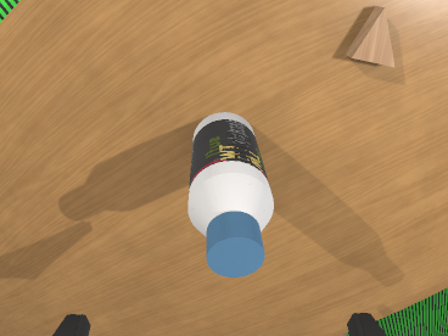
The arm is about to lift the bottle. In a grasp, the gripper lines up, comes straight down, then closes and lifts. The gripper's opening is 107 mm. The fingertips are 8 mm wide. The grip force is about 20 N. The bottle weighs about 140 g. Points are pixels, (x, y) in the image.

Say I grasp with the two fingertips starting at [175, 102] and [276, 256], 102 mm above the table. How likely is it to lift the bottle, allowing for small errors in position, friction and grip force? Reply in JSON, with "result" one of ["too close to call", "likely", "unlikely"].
{"result": "unlikely"}
